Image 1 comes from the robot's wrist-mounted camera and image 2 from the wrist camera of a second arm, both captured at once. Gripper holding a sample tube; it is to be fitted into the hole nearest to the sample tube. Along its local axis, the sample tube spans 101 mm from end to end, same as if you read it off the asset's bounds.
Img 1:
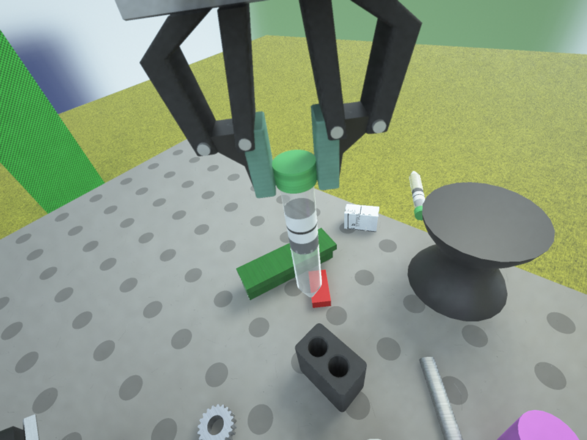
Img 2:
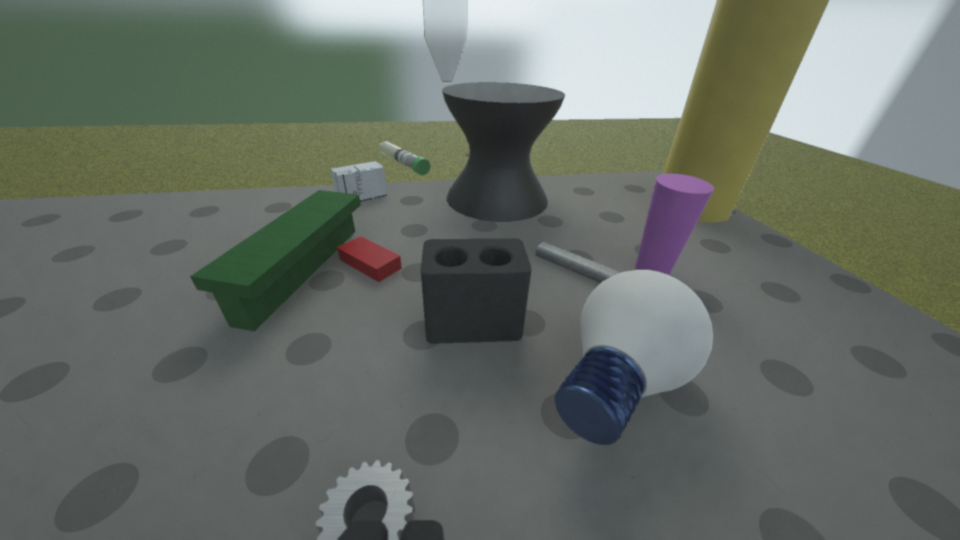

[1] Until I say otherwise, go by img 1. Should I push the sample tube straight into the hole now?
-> Yes. It's lined up and straight, so slide it straight in.
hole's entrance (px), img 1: (317, 346)
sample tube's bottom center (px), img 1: (310, 294)
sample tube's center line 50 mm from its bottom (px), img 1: (304, 243)
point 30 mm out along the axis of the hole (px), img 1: (315, 329)
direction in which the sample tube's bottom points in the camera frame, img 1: [0.11, 0.72, 0.68]
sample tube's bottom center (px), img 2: (446, 81)
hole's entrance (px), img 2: (451, 256)
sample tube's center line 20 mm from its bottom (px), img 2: (445, 16)
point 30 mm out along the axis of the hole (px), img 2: (450, 200)
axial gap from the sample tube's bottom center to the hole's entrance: 78.6 mm
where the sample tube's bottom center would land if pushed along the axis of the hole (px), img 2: (450, 256)
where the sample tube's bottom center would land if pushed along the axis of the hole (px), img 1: (317, 346)
